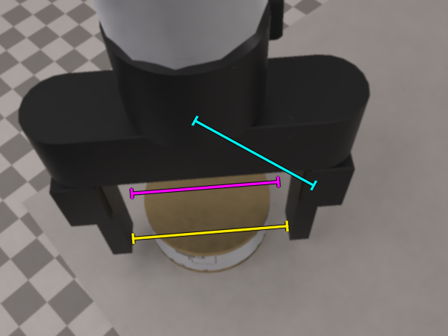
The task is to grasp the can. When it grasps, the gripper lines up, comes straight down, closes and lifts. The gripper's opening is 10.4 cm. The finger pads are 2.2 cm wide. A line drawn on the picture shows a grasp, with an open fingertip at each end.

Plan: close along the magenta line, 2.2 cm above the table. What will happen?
It's held firmly, and lifts cleanly.
